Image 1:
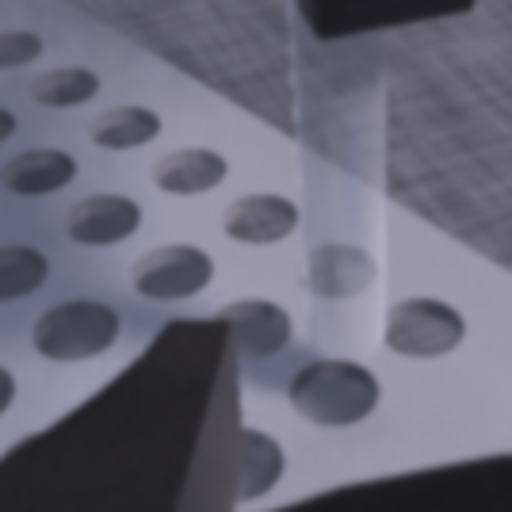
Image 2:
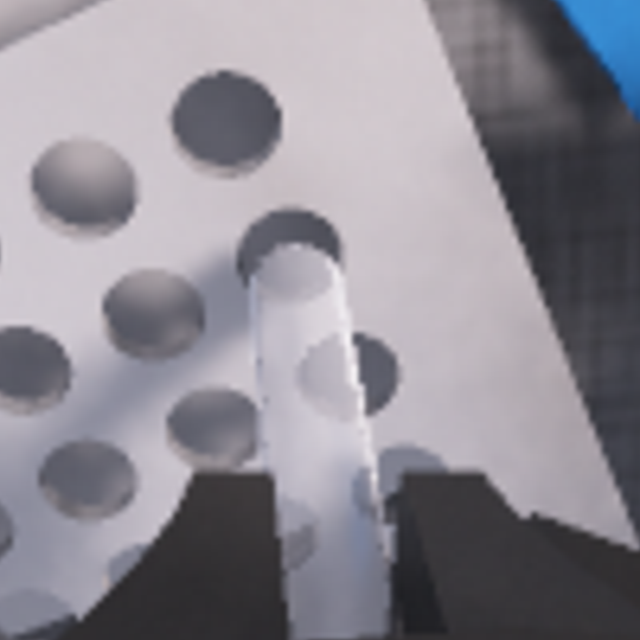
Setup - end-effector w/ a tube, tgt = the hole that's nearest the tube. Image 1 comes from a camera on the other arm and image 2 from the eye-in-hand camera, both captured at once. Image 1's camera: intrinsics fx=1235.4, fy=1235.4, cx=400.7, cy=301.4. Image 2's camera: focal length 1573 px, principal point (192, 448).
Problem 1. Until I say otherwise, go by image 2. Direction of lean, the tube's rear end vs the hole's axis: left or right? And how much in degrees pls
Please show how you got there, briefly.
Tip at (295, 282)
30 mm back along its center line: (316, 457)
If it were straight, that would be at (316, 457)
The difference has a component of 0.0 px left
At about 12.92 px/mm, that's 0.0 / 12.92 = 0.0 mm
Its rear end leans asin(0.0 / 30) = 0° that way
Answer: 0°
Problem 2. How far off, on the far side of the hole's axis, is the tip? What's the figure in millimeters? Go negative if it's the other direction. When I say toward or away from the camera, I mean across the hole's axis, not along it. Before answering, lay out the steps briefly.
Image 2: tip at (295, 282), hole at (290, 257)
Image 1: tip at (346, 337), hole at (334, 392)
Let g be the gap along the axis, d the offset away from image 2's camera, and s the offset to the right in image 2
s ≈ 0.2 mm
In image 2 it looks 2.3 mm out along the axis: 0.44 g + 0.9 d = 2.3
In image 1 it looks 6.2 mm out along the axis: 0.67 g - 0.31 d - 0.67 s = 6.2
Solving: g = 8.7 mm, d = -1.7 mm
Answer: -1.7
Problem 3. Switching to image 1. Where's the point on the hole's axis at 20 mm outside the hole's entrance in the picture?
(329, 265)
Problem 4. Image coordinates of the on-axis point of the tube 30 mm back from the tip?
(339, 118)
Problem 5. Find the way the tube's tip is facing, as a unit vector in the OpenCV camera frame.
[-0.01, 0.72, 0.69]
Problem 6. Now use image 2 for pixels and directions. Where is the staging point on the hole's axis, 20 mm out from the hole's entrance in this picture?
(302, 358)
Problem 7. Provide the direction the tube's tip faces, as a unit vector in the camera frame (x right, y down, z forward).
[0.00, -0.54, 0.84]
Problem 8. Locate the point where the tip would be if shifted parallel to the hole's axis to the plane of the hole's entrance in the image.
(290, 242)
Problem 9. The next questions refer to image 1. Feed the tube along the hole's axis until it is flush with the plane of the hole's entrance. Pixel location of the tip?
(347, 388)
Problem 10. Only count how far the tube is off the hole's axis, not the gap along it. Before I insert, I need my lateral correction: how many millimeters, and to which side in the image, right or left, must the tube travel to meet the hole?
1.6 mm, left
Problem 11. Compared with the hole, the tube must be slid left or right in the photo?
Left
